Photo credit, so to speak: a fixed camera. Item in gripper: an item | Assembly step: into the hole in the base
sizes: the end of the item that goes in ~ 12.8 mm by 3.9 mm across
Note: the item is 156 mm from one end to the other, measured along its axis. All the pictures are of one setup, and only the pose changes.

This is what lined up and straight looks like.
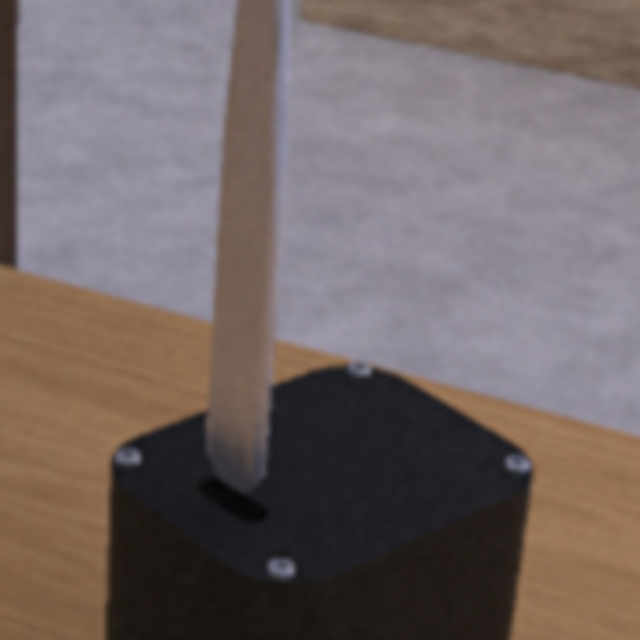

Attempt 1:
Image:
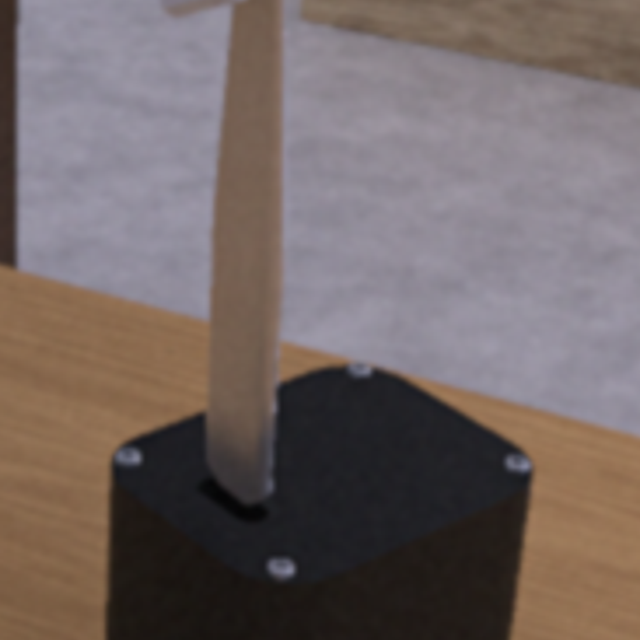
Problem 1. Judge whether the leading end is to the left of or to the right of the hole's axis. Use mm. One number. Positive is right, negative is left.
0.6

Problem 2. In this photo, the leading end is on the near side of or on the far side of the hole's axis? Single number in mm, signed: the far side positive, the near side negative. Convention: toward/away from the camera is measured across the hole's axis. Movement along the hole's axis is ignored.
-5.6

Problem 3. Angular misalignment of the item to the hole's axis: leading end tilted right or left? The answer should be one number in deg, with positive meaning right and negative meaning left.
1
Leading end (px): (237, 489)

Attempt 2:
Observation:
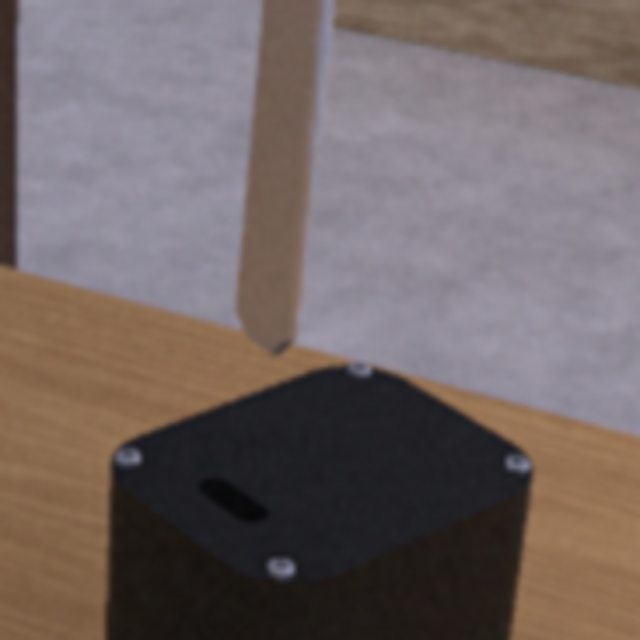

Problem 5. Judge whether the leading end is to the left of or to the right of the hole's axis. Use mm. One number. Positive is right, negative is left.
3.4

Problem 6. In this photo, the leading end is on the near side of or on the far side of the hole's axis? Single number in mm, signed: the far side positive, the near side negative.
3.2

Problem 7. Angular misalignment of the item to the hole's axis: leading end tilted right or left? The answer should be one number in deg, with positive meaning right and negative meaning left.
-2
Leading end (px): (264, 343)

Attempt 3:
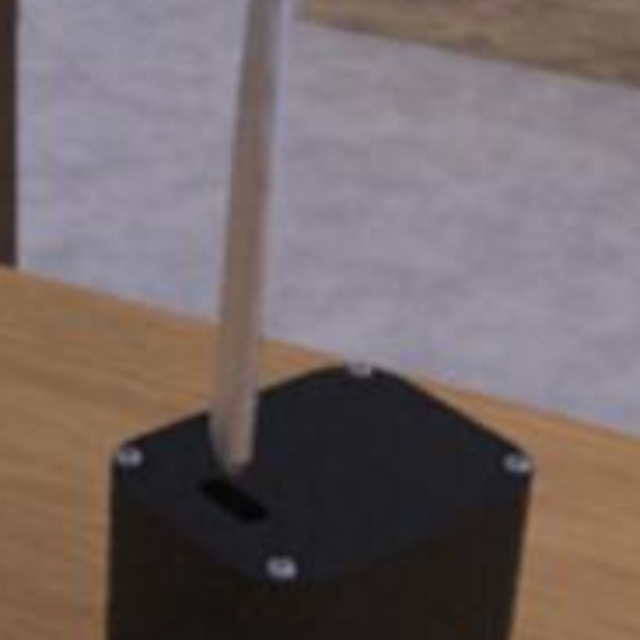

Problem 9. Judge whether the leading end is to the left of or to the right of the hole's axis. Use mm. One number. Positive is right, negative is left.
-1.1

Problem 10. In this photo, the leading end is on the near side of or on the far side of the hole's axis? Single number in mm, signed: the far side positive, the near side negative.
-3.2

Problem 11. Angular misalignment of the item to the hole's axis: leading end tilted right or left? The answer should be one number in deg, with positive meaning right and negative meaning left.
-1
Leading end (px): (227, 463)

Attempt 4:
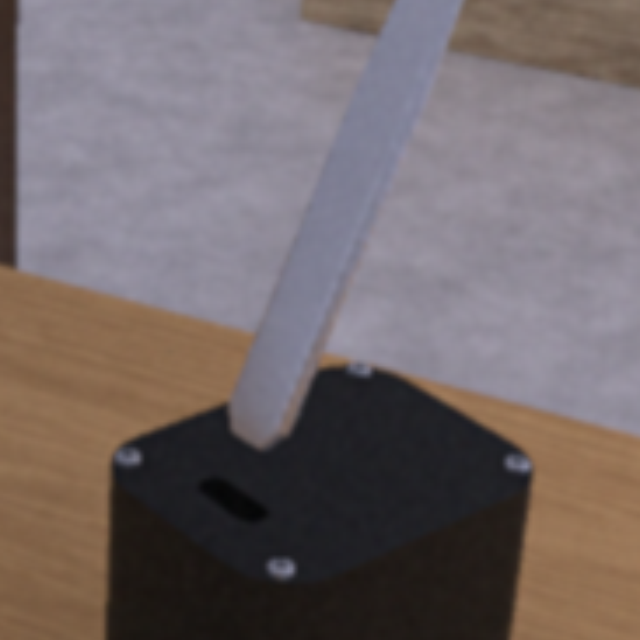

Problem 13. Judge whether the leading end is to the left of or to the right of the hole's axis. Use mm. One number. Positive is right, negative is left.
2.0

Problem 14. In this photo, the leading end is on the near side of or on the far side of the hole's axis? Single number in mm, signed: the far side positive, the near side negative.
-0.7

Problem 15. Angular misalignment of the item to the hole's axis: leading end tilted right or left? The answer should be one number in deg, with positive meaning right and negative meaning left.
-18
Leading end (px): (249, 440)
